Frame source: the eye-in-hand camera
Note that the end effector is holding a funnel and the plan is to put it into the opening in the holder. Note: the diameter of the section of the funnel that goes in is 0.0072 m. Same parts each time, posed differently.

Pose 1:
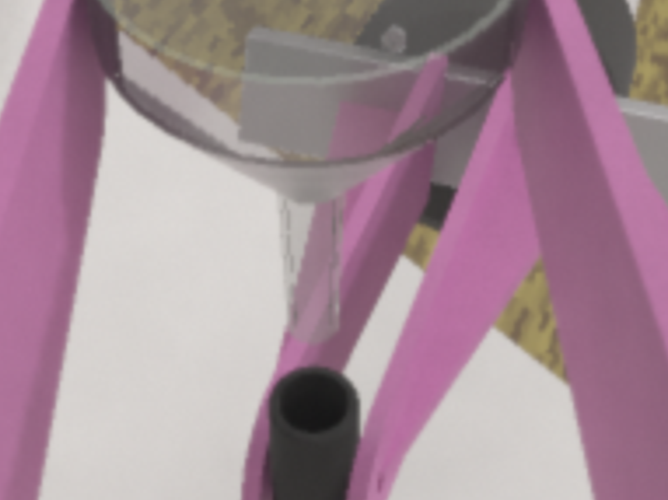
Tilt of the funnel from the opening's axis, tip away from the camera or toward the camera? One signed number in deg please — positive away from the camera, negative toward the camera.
0
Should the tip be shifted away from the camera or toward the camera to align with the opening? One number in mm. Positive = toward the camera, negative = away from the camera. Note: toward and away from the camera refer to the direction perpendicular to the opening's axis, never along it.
0.0

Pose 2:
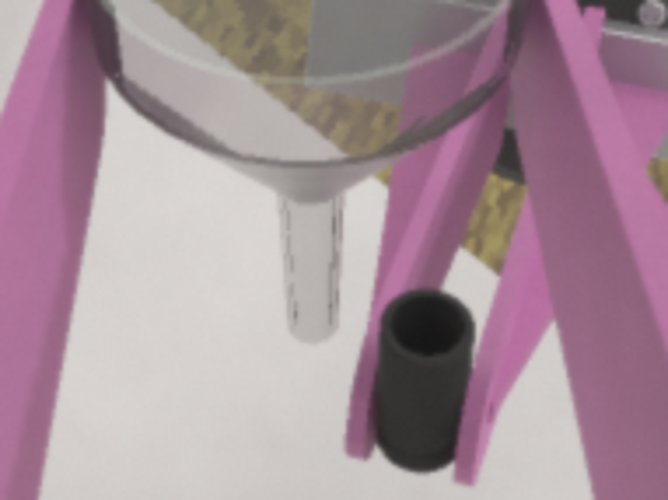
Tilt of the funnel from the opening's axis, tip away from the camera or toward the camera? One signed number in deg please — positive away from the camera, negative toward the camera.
0
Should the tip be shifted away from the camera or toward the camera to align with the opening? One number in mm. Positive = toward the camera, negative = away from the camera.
-1.3

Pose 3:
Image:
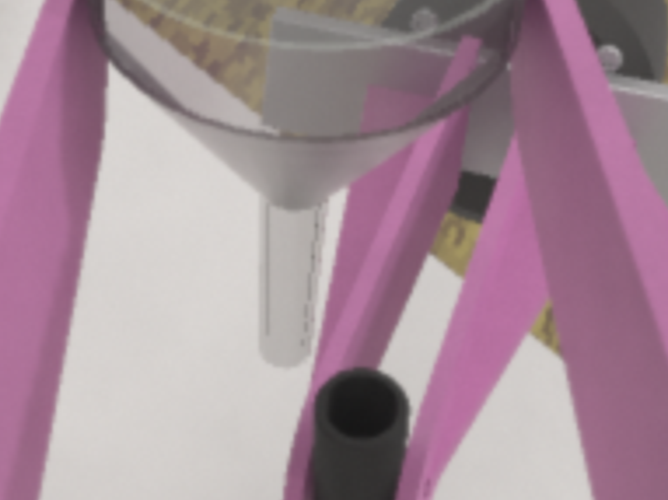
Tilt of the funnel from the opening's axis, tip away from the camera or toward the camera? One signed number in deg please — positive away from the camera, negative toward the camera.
-6
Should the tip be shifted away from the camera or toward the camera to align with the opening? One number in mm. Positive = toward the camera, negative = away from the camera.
1.8

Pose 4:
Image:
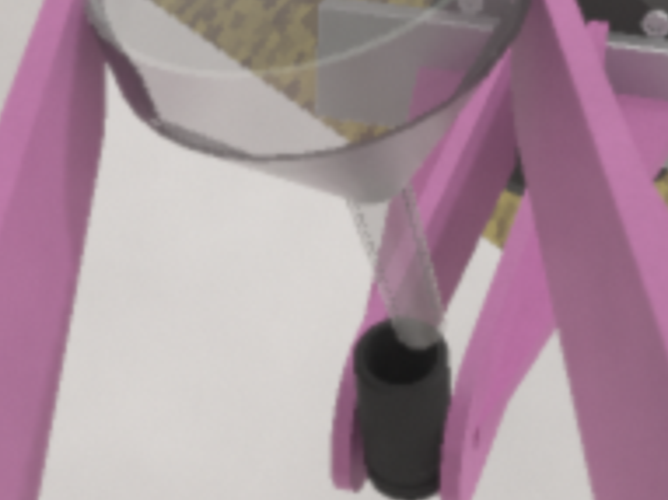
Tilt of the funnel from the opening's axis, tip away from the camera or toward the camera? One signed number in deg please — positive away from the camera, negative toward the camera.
-2
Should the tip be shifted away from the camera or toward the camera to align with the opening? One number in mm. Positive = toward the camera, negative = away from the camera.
0.1

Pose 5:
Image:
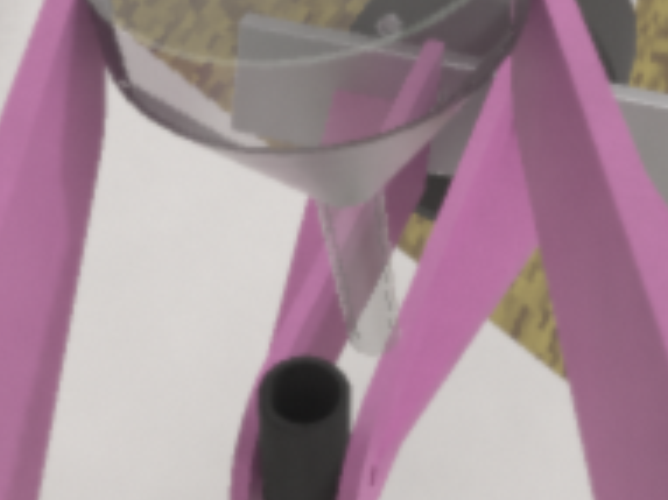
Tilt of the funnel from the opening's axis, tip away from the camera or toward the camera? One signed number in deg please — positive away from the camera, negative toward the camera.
-3
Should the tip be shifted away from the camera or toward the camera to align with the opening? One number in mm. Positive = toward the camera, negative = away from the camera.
0.3

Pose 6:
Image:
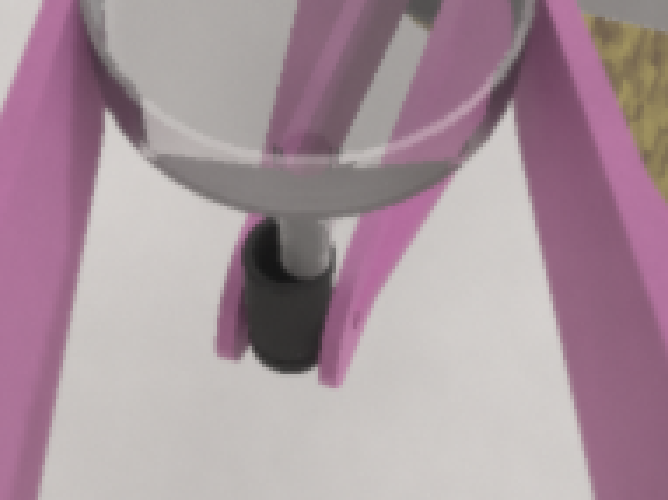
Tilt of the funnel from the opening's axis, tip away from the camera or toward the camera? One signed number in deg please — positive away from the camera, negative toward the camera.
3
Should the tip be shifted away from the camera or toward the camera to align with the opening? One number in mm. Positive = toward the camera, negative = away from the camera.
-0.9
